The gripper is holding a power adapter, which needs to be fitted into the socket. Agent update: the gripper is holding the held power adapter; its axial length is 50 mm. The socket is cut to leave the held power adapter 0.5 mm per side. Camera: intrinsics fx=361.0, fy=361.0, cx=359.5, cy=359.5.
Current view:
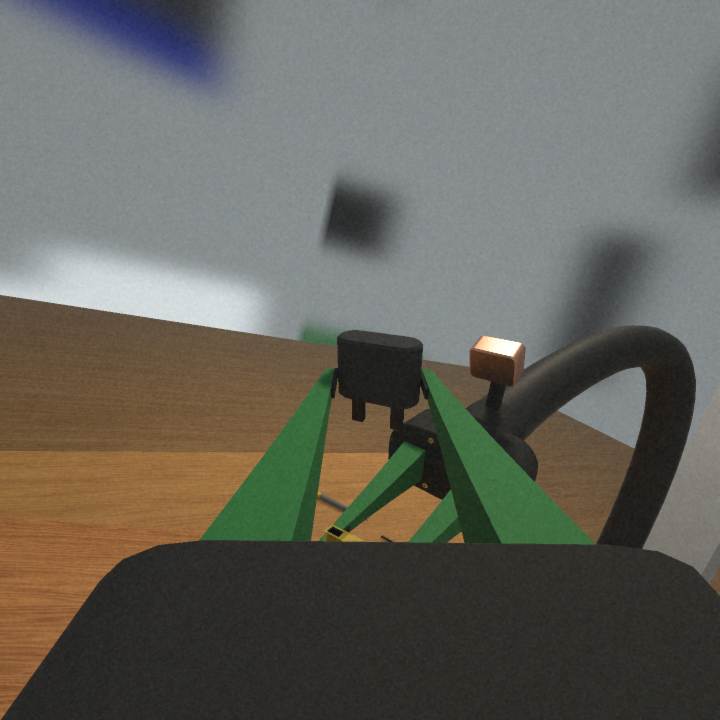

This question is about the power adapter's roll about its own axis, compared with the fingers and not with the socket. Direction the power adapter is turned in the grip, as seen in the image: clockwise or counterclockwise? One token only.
clockwise
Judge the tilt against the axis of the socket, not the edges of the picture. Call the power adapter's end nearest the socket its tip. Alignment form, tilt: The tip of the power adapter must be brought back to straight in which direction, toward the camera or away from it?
The tip must be brought back 14° toward the camera.
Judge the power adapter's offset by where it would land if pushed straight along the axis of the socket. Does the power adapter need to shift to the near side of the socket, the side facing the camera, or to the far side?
near
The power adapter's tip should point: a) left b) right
a
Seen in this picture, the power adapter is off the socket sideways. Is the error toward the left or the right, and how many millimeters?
Toward the right, 3.8 mm
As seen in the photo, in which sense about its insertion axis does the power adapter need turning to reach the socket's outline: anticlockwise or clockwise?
clockwise
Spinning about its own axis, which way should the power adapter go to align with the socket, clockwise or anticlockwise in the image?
It should go clockwise.
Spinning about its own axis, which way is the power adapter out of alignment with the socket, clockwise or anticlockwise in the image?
It's out anticlockwise.
